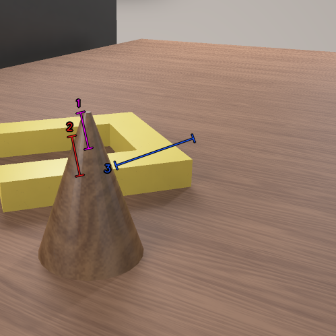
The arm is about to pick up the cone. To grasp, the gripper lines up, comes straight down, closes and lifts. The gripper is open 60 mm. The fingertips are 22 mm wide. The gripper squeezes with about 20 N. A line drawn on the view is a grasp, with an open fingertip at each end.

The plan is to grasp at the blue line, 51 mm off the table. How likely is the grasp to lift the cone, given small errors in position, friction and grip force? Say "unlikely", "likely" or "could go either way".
unlikely
